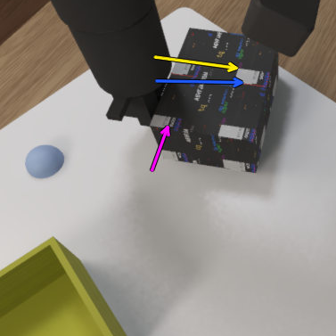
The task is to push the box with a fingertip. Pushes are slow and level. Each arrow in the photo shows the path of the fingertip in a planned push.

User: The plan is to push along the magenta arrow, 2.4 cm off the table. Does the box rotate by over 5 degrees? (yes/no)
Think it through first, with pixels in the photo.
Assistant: The push goes from [151, 170] to [167, 127].
In the photo, it goes mostly up.
The center of mass is at [221, 98].
The push's line passes left of the center of mass.
Pushing up, left of the center of mass, turns it clockwise.
Answer: yes
